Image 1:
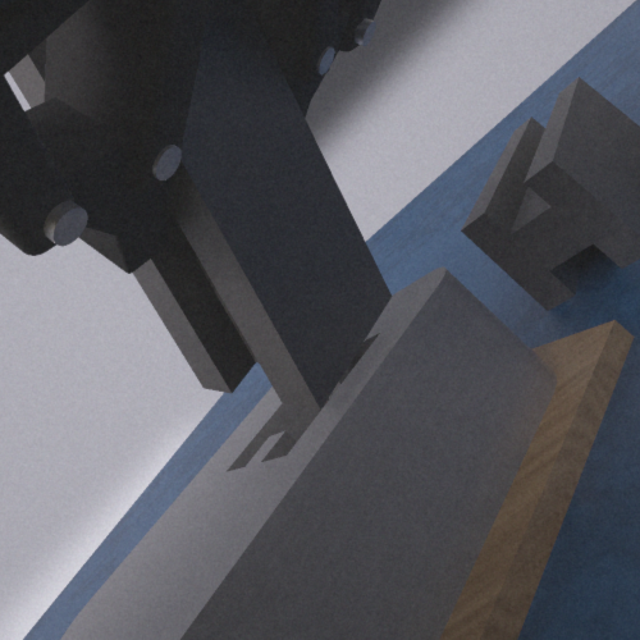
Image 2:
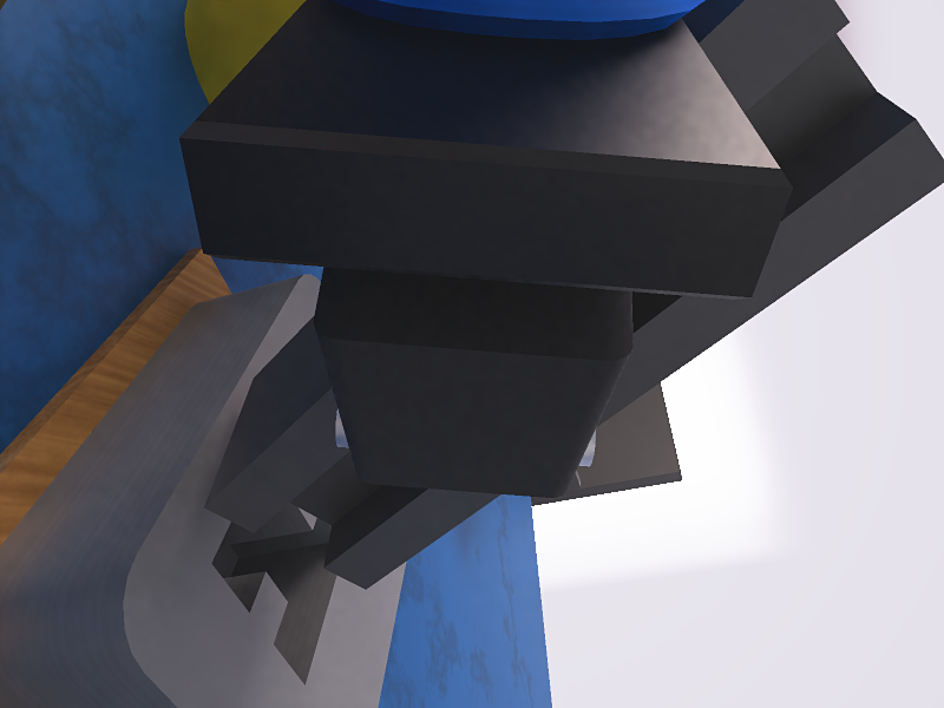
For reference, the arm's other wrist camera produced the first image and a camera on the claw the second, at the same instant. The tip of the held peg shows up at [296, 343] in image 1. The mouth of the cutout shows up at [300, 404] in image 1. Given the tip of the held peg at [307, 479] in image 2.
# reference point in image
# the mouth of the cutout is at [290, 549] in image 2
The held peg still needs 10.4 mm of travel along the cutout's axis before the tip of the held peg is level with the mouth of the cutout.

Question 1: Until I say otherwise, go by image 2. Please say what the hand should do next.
Tilt the held peg's rear end 21.4° toward the bottom of the picture and 19.9° further from the camera, pivoting on its tip. Roll it 5.4° clockwise, as seen from its rear end. Move the held peg 10.6 mm toward the bottom of the picture and 10.5 mm further from the camera. Then guide it straight in.
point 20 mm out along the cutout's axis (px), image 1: [230, 329]
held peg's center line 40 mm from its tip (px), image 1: [191, 153]
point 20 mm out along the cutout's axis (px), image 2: [399, 531]
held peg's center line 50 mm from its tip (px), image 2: [539, 277]
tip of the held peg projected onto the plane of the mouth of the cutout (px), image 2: [248, 490]
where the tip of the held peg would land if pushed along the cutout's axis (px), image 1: [338, 387]

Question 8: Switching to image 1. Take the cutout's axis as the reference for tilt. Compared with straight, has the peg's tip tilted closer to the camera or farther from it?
Farther from the camera.

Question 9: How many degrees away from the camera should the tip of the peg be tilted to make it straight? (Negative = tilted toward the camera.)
-26.4°

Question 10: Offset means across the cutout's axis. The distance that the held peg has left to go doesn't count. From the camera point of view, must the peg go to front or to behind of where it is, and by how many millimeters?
To behind, 13.0 mm
